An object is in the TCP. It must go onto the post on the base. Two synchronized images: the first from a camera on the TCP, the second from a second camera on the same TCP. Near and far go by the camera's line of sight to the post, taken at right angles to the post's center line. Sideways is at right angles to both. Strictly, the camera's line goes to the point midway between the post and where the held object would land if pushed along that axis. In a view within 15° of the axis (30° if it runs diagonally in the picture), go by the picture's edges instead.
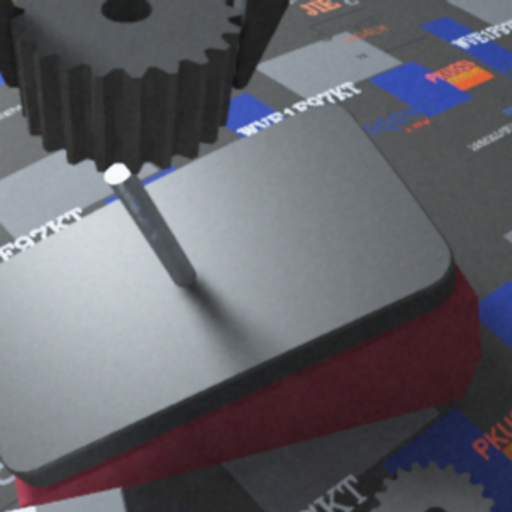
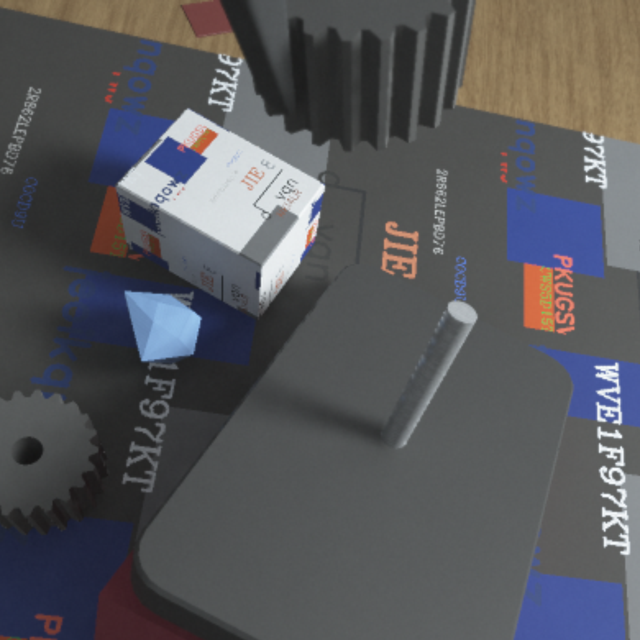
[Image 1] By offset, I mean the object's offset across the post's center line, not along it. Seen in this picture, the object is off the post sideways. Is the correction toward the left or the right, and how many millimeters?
Toward the left, 9 mm

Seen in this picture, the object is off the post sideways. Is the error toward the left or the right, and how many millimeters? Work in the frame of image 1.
Toward the right, 9 mm

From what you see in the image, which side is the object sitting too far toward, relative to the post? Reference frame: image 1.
The right

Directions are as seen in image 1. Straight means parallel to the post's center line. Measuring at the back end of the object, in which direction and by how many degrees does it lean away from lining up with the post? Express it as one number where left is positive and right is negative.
-22°

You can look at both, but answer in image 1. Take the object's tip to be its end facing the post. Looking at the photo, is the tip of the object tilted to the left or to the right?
To the left.

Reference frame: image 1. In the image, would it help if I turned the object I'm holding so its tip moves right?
Yes

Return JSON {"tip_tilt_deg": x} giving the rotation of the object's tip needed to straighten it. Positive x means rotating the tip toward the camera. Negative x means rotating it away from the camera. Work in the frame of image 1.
{"tip_tilt_deg": 12}

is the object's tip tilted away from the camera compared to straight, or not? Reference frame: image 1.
yes

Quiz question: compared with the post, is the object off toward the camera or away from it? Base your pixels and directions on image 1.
Toward it

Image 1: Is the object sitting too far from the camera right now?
No

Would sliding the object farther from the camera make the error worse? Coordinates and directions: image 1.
No
